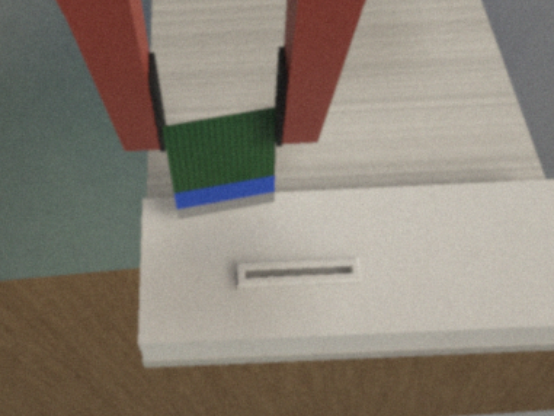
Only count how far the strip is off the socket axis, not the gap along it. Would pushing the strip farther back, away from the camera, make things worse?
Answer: Yes
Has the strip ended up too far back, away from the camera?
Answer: Yes
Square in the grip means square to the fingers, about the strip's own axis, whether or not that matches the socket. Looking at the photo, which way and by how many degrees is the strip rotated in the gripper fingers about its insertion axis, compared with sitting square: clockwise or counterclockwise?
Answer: counterclockwise, 8°
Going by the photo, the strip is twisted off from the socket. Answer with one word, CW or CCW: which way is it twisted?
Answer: CCW
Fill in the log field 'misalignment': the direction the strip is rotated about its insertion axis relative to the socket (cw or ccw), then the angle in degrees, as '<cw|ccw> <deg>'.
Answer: ccw 8
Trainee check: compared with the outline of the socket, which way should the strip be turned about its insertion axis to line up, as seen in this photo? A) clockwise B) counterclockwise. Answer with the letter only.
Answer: A
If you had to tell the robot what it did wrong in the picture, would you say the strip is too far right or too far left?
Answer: I'd say it's too far left.
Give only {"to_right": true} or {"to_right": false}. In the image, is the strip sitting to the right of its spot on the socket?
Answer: {"to_right": false}
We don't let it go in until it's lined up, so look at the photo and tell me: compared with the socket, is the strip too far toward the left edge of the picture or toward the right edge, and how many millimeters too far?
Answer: Toward the left edge, 16.2 mm
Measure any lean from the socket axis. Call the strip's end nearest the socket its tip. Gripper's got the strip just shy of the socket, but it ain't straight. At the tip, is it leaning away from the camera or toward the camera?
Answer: Toward
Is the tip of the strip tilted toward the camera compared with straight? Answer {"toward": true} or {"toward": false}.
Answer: {"toward": true}
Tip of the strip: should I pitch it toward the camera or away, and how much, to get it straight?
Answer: Away, 5°
